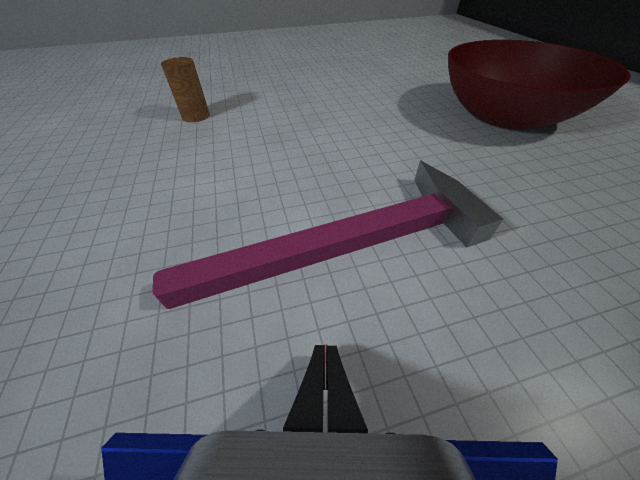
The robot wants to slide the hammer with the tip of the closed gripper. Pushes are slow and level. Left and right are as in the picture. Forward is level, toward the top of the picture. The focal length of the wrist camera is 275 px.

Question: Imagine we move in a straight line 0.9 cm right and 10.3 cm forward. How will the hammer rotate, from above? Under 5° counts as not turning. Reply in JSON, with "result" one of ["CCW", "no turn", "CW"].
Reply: {"result": "CW"}

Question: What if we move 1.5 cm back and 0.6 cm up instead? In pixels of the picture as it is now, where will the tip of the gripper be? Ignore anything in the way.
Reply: (326, 381)

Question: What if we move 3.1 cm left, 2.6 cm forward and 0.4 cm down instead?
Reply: (272, 309)

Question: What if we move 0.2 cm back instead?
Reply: (325, 355)

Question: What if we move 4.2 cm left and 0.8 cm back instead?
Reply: (241, 368)

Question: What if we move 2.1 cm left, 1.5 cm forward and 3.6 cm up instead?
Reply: (279, 288)

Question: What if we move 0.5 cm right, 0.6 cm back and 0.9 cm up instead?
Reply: (335, 358)
